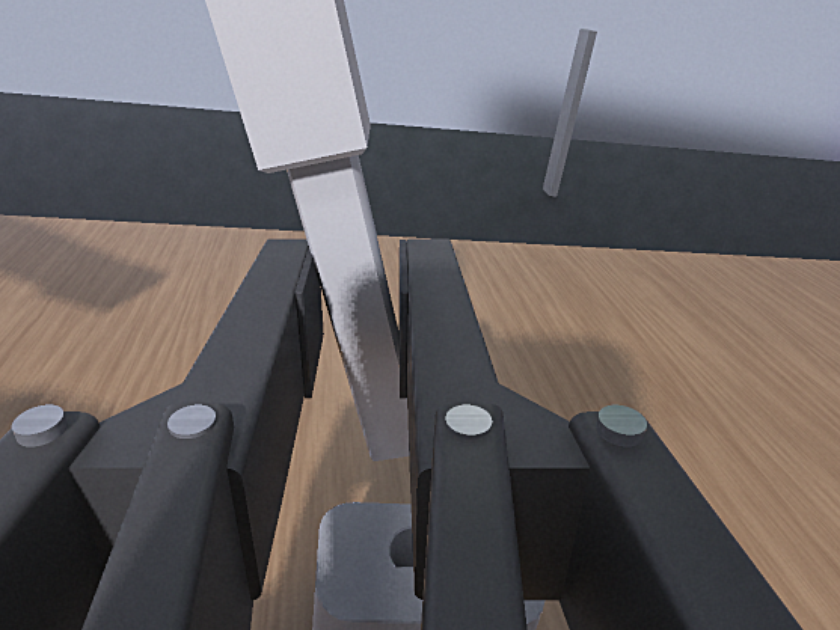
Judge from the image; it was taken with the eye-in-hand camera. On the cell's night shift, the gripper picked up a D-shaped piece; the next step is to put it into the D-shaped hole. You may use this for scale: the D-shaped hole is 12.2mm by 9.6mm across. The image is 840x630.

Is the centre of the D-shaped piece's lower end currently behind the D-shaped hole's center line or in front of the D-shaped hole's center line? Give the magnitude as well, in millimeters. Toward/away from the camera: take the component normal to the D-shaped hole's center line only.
13.9 mm behind
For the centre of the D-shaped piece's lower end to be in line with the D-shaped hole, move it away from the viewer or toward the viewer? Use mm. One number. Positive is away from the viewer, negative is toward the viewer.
-13.9
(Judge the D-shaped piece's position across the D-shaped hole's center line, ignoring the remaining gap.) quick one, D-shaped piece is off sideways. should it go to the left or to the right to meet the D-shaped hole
to the right
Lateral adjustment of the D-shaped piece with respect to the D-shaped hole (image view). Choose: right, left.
Right
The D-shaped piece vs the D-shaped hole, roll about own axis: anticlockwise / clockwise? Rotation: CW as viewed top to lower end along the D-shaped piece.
clockwise
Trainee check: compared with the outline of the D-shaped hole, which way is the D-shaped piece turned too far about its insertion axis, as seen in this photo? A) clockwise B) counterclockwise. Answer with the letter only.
A
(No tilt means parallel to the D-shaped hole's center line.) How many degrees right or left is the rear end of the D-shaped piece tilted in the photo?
17° left.
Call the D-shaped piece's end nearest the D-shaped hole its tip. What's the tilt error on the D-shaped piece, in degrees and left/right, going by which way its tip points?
17° right
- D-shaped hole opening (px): (420, 551)
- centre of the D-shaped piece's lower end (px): (396, 446)
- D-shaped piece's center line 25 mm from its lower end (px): (370, 347)
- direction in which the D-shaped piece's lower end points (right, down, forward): [0.20, 0.86, 0.47]
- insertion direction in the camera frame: [-0.10, 0.87, 0.48]
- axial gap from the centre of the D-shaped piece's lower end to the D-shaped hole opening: 13.2 mm
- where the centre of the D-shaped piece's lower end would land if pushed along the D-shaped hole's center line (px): (390, 492)
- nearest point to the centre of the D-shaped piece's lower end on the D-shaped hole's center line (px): (429, 503)
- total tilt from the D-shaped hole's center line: 17°
